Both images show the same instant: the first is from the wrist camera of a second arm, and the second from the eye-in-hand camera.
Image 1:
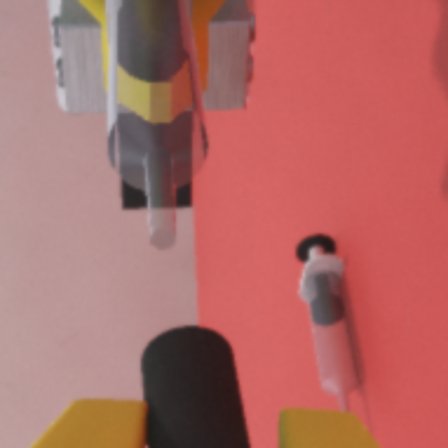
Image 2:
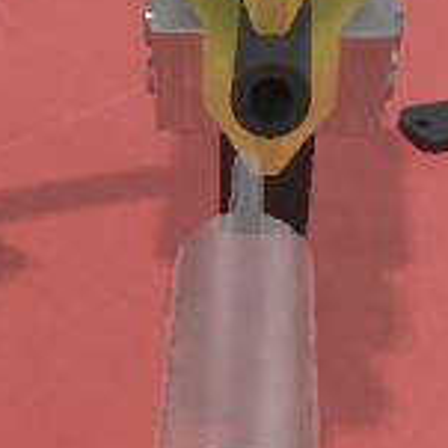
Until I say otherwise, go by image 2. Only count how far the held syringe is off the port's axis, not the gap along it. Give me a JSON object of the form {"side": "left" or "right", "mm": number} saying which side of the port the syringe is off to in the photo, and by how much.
{"side": "left", "mm": 2.1}
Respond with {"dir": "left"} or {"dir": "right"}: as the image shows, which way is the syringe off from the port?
{"dir": "left"}
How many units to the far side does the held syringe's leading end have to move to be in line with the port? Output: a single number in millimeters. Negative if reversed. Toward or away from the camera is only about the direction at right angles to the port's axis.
1.1
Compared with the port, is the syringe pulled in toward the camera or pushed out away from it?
Pulled in
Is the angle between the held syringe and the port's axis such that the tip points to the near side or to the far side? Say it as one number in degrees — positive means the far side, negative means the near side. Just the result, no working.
-2
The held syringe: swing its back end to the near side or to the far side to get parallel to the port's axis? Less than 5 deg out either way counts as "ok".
ok
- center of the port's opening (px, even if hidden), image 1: (187, 358)
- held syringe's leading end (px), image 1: (163, 239)
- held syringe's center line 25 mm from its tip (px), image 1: (156, 128)
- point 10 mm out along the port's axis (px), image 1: (178, 295)
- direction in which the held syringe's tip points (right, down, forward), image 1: [0.05, 0.73, -0.68]
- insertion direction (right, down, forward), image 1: [0.08, 0.75, -0.66]
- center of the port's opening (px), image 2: (270, 101)
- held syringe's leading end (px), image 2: (247, 163)
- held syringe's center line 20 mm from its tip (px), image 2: (243, 273)
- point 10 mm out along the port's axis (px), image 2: (268, 140)
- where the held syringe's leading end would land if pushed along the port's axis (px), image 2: (253, 91)
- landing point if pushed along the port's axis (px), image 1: (176, 344)
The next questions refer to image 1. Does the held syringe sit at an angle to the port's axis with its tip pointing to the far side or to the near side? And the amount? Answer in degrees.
1 deg to the near side
